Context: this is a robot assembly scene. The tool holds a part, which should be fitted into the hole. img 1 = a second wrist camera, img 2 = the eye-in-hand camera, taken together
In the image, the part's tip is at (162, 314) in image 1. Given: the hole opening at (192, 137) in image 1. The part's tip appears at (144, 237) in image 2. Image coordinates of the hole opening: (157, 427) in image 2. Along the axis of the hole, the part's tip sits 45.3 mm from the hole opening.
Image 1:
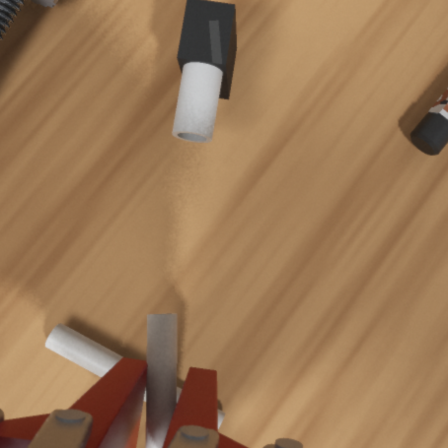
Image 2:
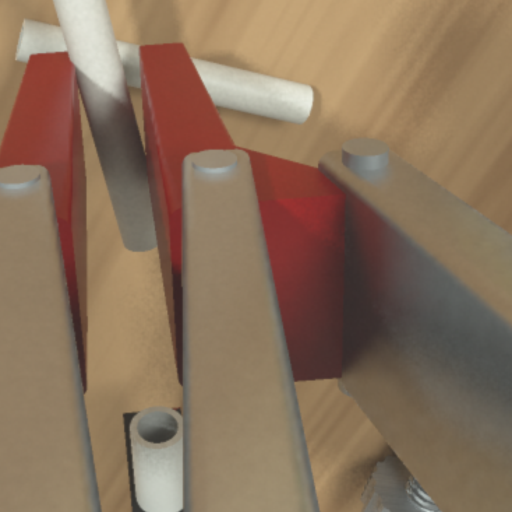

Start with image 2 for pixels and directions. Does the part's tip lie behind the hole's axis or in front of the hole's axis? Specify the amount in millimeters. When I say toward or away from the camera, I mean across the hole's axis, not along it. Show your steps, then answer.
Image 2: leading end at (144, 237), hole at (157, 427)
Image 1: leading end at (162, 314), hole at (192, 137)
Let g be the gap along the axis, d the offset away from image 2's camera, and s the offset to the right in image 2
s ≈ 0.1 mm
In image 2 it looks 29.4 mm out along the axis: 0.68 g + 0.73 d = 29.4
In image 1 it looks 43.5 mm out along the axis: 0.97 g + 0.24 d + 0.02 s = 43.5
Solving: g = 45.3 mm, d = -1.9 mm
Final answer: in front, 1.9 mm
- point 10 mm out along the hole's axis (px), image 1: (186, 174)
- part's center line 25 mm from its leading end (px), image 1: (161, 422)
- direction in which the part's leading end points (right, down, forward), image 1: [-0.02, -0.98, 0.18]
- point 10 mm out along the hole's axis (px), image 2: (154, 388)
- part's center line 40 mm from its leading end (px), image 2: (84, 17)
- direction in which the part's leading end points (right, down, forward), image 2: [0.23, 0.84, 0.50]
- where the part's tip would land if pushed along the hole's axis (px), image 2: (158, 435)
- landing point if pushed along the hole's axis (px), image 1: (191, 135)
